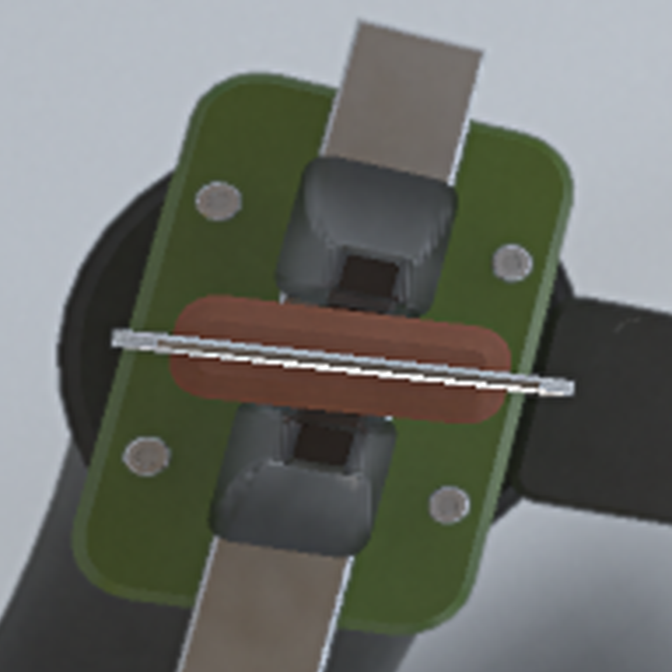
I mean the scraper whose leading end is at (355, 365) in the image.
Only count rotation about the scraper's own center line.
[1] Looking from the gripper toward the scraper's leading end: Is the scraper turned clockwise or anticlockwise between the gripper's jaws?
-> Clockwise
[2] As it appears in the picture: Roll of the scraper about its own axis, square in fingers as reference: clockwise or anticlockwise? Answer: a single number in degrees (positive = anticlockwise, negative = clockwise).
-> 5
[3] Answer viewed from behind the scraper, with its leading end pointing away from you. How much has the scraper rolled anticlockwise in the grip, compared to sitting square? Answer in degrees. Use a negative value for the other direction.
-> -5
